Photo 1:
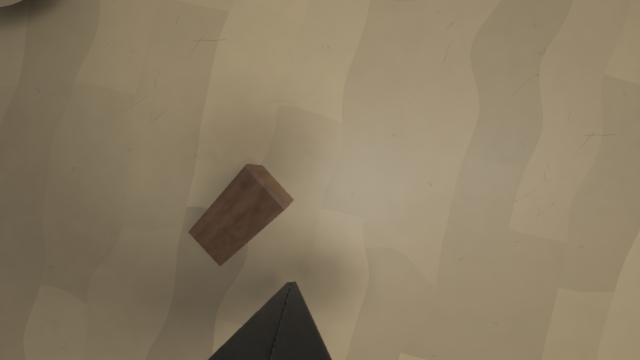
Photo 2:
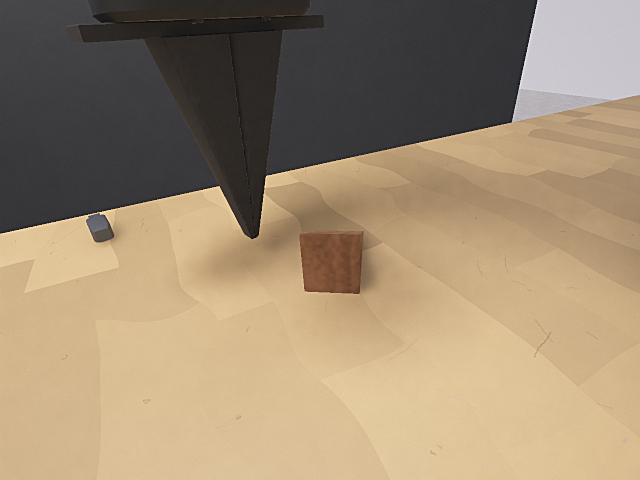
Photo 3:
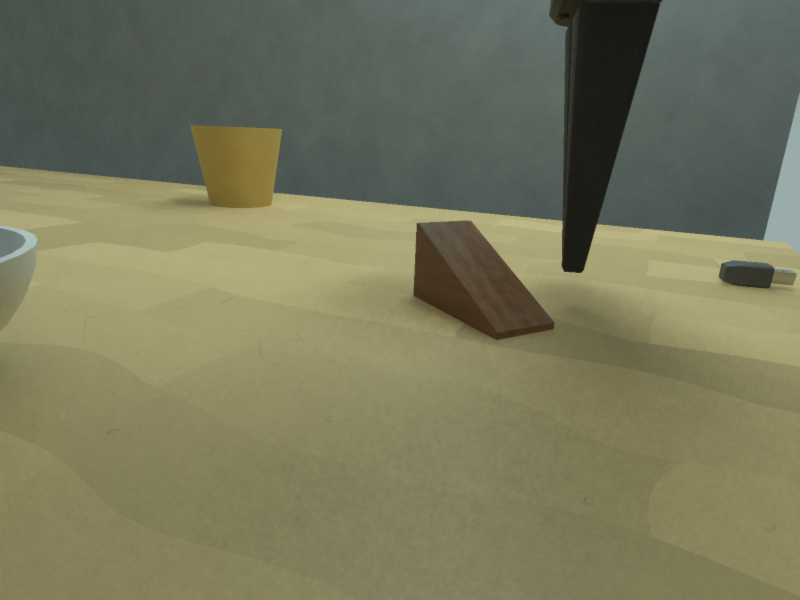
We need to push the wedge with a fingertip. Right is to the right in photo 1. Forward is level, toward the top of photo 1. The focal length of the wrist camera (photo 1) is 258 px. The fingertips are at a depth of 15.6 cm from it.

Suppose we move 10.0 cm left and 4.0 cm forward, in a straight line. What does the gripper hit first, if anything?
Nothing

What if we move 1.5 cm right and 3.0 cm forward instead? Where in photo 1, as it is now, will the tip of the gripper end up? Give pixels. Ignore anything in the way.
(317, 240)

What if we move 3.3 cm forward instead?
(291, 235)
